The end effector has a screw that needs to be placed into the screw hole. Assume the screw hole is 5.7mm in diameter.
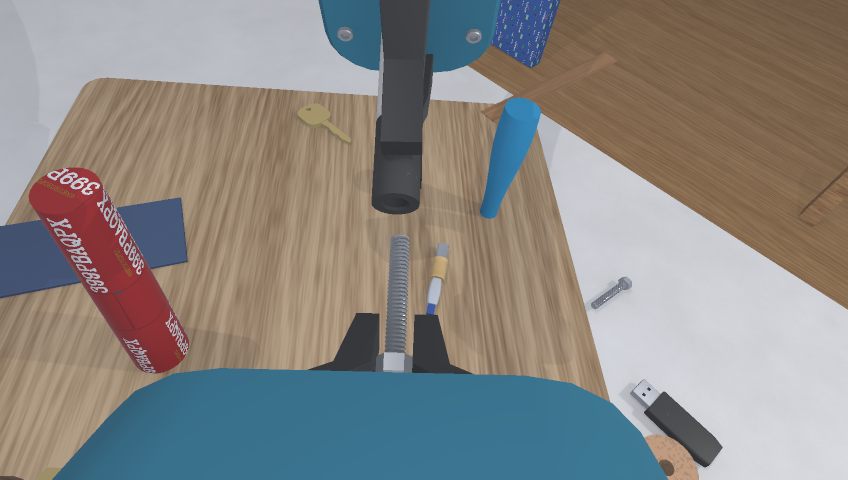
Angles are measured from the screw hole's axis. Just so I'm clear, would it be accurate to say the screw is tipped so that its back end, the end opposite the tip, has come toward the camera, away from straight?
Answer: Yes
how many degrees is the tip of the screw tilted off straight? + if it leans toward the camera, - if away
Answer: -5°
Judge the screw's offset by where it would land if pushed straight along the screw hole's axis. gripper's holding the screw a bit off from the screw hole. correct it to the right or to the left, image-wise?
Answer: to the left
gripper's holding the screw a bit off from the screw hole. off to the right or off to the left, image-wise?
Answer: to the right
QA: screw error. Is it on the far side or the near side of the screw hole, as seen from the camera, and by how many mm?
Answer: Far side, 12.6 mm
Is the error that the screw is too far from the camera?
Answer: Yes
